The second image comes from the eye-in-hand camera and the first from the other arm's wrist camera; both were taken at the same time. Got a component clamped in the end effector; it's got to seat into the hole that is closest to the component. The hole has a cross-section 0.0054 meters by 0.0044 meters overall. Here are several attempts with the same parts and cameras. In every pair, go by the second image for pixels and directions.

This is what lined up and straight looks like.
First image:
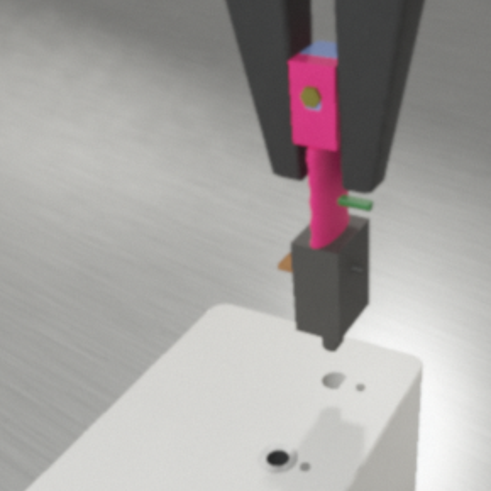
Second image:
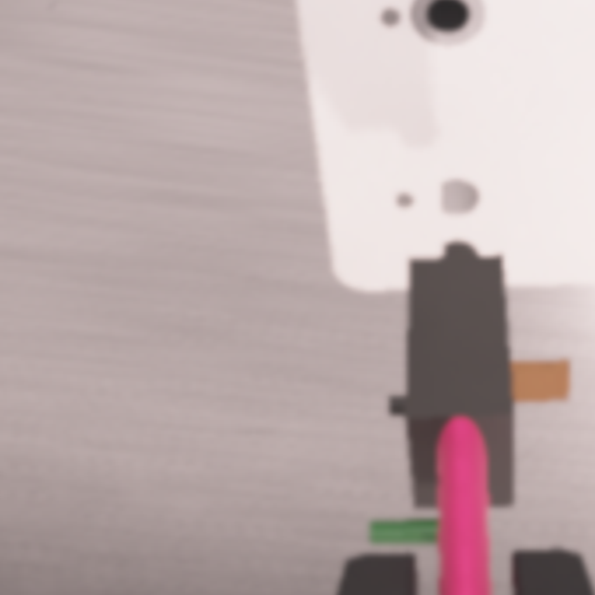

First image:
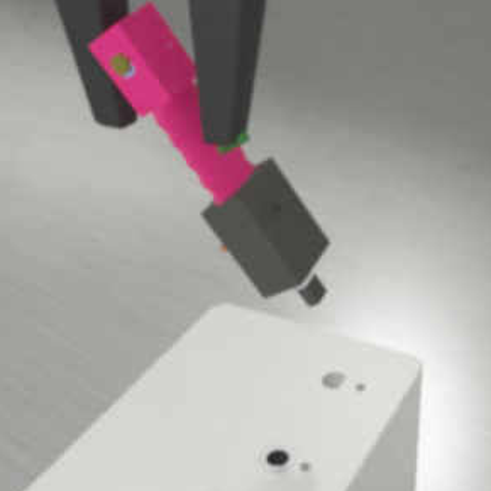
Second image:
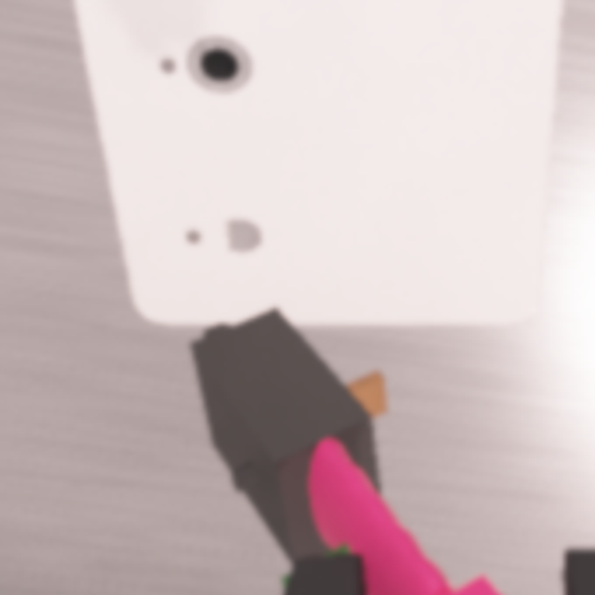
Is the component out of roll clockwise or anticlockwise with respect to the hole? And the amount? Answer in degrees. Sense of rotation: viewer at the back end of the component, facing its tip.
3 deg anticlockwise

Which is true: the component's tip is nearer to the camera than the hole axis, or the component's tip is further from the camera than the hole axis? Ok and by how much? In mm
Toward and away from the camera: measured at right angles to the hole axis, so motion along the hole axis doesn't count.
3.8 mm nearer

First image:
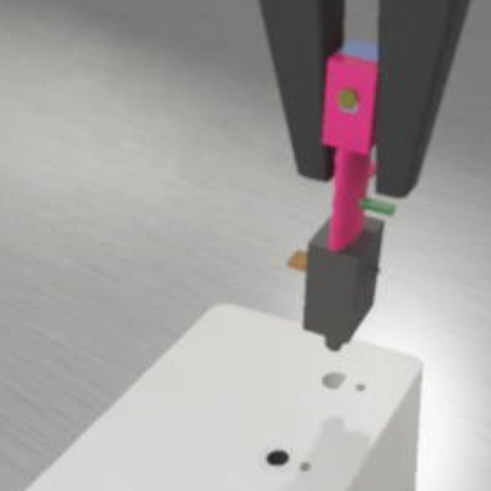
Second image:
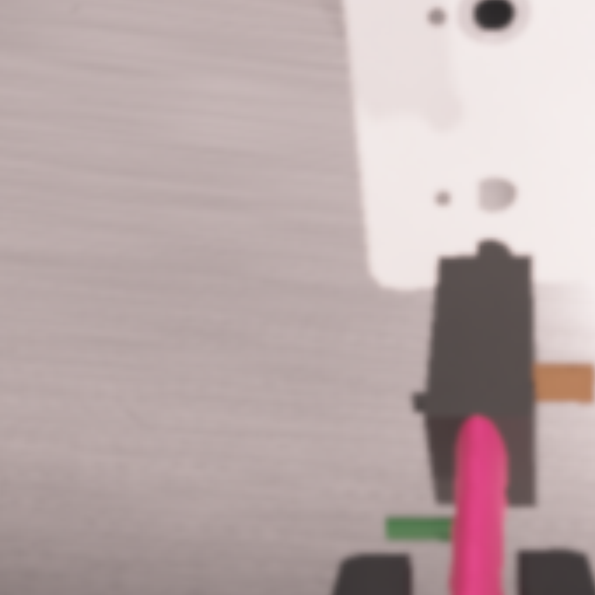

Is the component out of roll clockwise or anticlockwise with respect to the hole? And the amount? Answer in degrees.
3 deg anticlockwise

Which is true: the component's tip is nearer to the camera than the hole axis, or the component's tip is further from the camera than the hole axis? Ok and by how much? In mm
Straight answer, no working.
1.1 mm nearer

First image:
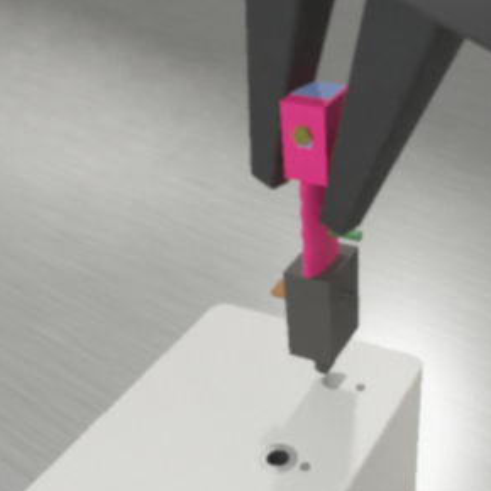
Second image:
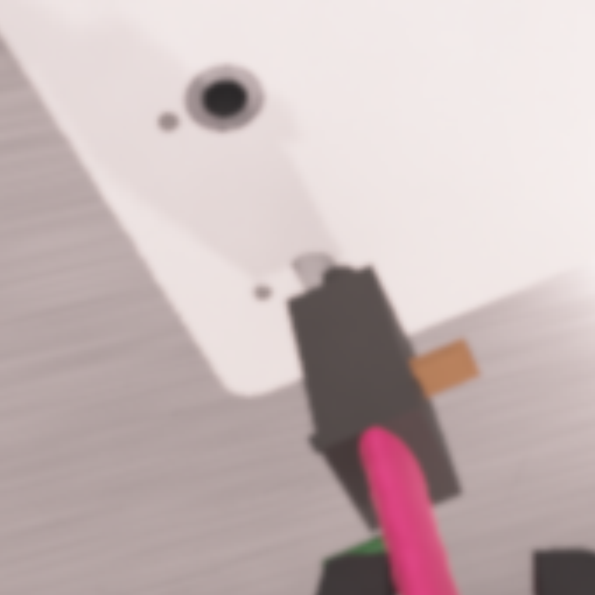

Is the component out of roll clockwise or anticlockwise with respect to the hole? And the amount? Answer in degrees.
1 deg anticlockwise

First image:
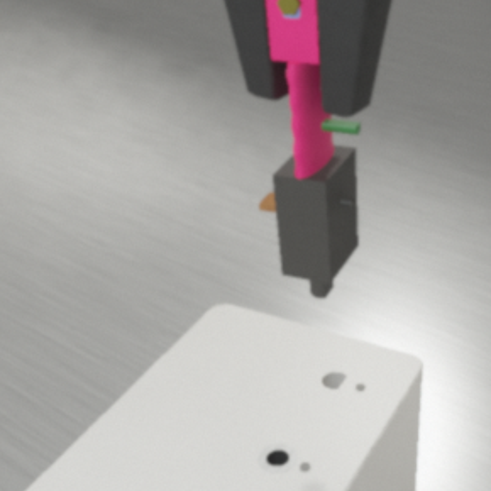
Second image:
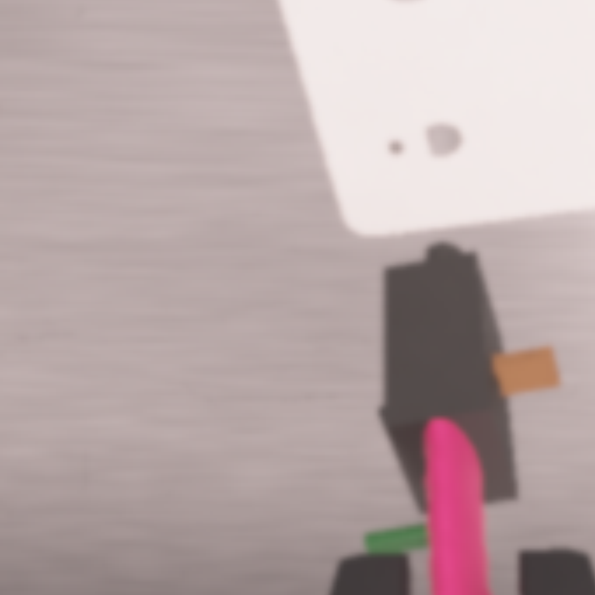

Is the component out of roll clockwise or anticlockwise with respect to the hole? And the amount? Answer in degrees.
4 deg anticlockwise

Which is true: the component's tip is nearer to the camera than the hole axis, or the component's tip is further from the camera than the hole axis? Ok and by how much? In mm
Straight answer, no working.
3.3 mm nearer
